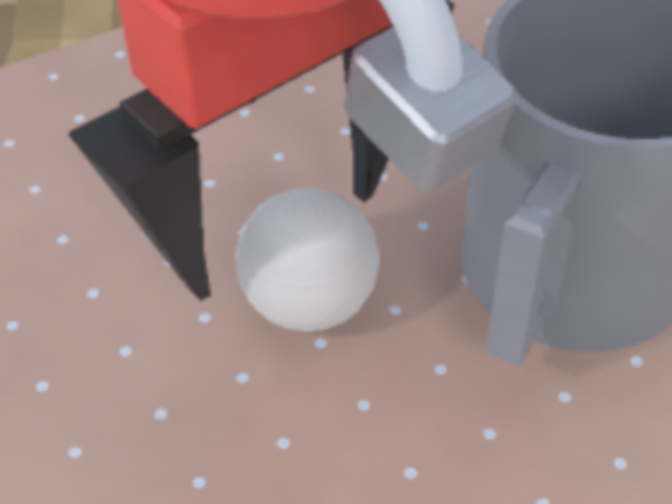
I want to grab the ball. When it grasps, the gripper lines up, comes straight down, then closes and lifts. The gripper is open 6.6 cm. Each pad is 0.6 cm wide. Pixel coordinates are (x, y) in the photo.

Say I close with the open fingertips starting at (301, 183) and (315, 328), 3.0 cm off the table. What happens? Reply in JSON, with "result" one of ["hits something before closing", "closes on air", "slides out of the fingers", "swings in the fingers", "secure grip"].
{"result": "secure grip"}
